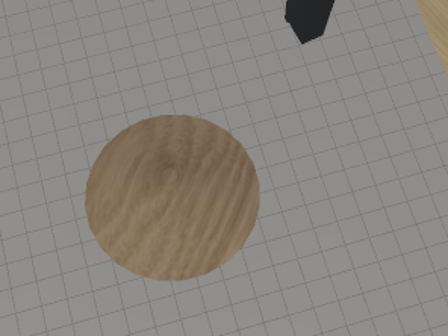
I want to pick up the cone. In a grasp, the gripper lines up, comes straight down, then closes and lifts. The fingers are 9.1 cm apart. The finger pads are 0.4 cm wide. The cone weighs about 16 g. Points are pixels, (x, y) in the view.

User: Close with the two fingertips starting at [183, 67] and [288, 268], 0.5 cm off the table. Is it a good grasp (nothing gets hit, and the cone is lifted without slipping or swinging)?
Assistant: No.
